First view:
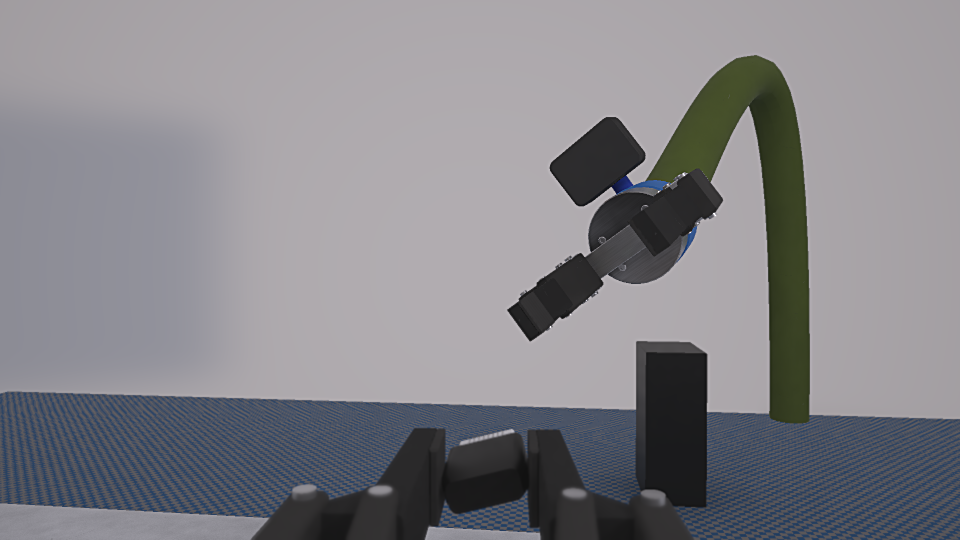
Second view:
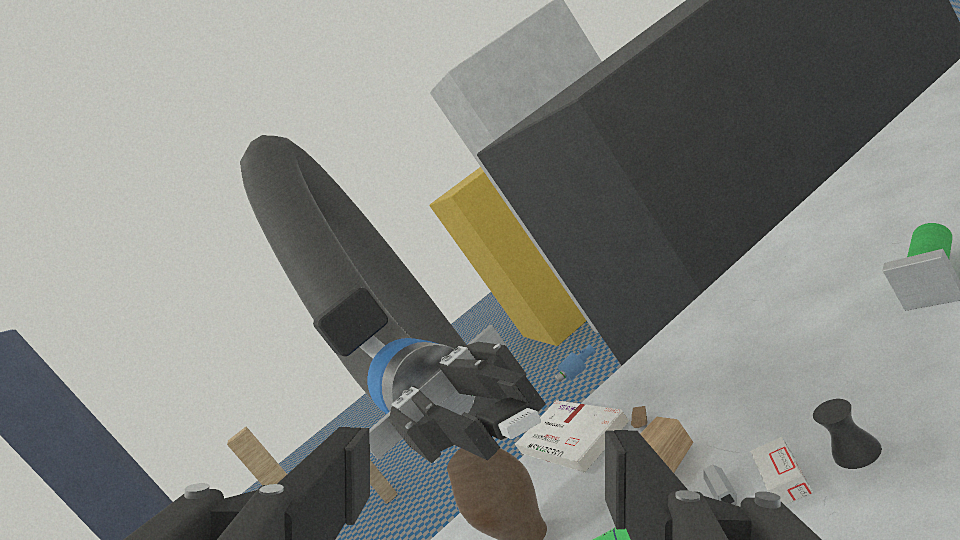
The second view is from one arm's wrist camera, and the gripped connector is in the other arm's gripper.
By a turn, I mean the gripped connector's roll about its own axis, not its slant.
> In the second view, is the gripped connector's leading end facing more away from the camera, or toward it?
Toward
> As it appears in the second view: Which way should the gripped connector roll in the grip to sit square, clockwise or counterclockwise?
Counterclockwise
